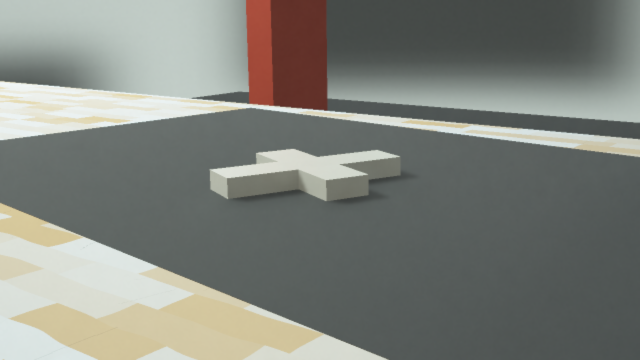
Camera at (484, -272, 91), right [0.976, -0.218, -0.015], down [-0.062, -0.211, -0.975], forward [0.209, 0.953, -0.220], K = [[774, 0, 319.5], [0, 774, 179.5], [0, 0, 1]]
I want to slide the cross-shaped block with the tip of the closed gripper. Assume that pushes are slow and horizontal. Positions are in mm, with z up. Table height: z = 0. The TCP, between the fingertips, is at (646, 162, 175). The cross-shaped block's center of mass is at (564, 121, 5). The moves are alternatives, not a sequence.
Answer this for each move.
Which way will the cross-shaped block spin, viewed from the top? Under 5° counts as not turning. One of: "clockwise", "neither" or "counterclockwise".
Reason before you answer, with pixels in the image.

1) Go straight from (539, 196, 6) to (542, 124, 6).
Center of mass: (308, 172)
Path: (243, 149) to (266, 172)
Looking along the push, its line passes 22 mm right of the center of mass.
Pushing on the right turns it counterclockwise.
Answer: counterclockwise

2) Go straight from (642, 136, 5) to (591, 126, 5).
Center of mass: (308, 172)
Path: (436, 158) to (355, 167)
Looking along the push, its line passes 1 mm left of the center of mass.
That leaves almost no lever to turn it.
Answer: neither

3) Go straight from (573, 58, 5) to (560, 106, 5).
Center of mass: (308, 172)
Path: (355, 199) to (305, 179)
Looking along the push, its line passes 9 mm left of the center of mass.
Pushing on the left turns it clockwise.
Answer: clockwise

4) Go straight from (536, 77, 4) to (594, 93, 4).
Center of mass: (308, 172)
Path: (269, 197) to (378, 182)
Looking along the push, its line passes 35 mm right of the center of mass.
Pushing on the right turns it counterclockwise.
Answer: counterclockwise

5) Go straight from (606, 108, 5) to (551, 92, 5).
Center of mass: (308, 172)
Path: (392, 172) to (293, 186)
Looking along the push, its line passes 25 mm left of the center of mass.
Pushing on the left turns it clockwise.
Answer: clockwise

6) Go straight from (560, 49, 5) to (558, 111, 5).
Center of mass: (308, 172)
Path: (333, 206) to (300, 177)
Looking along the push, its line passes 7 mm left of the center of mass.
The fingertip meets that side 77° from head-on, so it slides along it, and the force ends up near the center of mass.
Answer: neither

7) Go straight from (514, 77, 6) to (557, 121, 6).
Center of mass: (308, 172)
Path: (222, 196) to (295, 171)
Looking along the push, its line passes 5 mm left of the center of mass.
Pushing on the left turns it clockwise.
Answer: clockwise

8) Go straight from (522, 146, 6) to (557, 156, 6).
Center of mass: (308, 172)
Path: (224, 167) to (284, 160)
Looking along the push, its line passes 35 mm left of the center of mass.
Pushing on the left turns it clockwise.
Answer: clockwise
